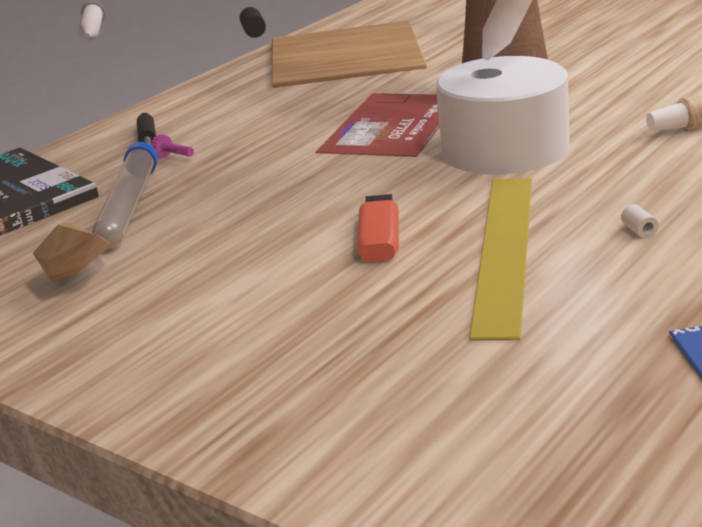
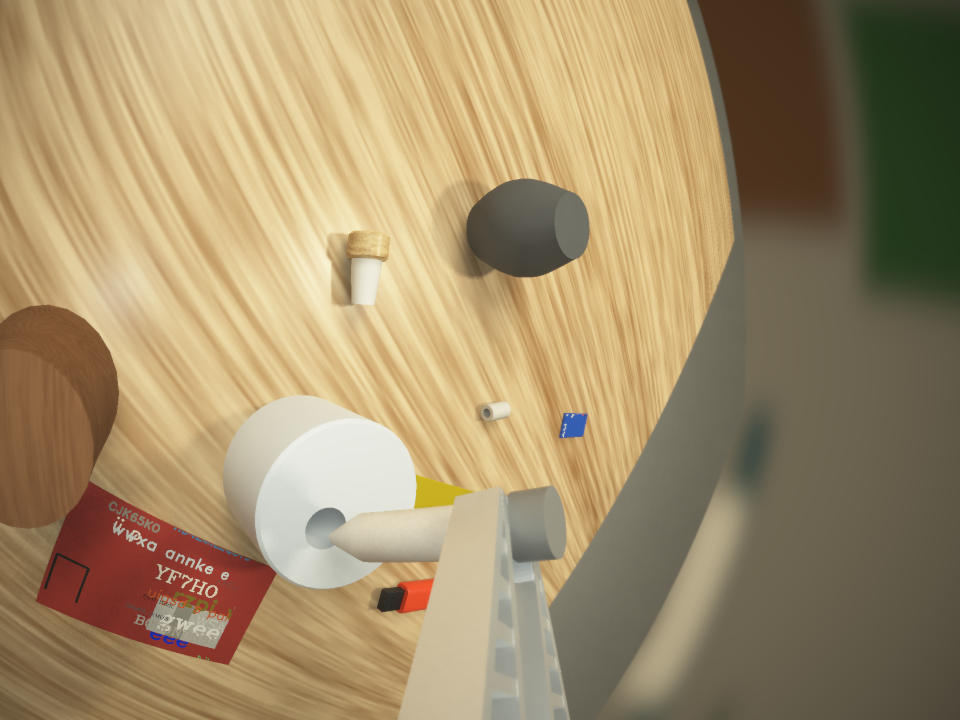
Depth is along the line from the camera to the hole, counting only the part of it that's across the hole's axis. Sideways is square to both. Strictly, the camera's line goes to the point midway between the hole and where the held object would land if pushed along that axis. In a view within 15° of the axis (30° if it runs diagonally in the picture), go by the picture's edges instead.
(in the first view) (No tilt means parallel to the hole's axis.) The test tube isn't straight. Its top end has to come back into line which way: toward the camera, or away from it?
away

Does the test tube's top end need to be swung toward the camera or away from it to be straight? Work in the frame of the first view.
The top end needs to be swung away from the camera.

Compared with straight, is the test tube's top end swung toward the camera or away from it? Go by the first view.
The top end is swung toward the camera.

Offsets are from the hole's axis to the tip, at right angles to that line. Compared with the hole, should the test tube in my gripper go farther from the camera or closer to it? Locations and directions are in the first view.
It should go closer to the camera.

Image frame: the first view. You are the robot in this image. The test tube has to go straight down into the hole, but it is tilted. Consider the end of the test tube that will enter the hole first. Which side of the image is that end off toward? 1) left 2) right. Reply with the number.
1

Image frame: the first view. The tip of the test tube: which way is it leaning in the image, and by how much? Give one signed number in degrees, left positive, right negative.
27°
